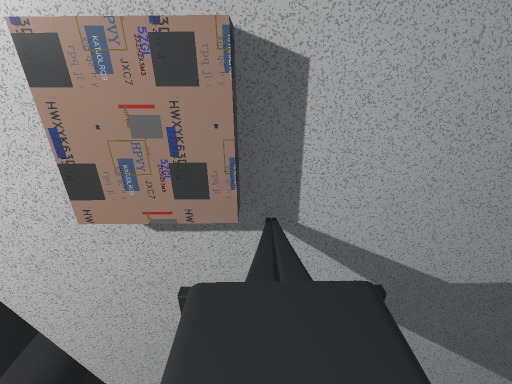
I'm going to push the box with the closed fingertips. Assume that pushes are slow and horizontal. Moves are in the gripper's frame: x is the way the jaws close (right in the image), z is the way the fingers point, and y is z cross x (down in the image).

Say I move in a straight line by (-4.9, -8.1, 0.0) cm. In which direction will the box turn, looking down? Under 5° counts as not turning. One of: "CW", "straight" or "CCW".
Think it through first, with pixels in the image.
The push goes from (271, 221) to (184, 97).
In the image, it goes mostly up.
The center of mass is at (150, 132). Projected to the push's height, it's at (155, 129).
The push's line passes right of the center of mass.
Pushing up, right of the center of mass, turns it counterclockwise.
Answer: CCW
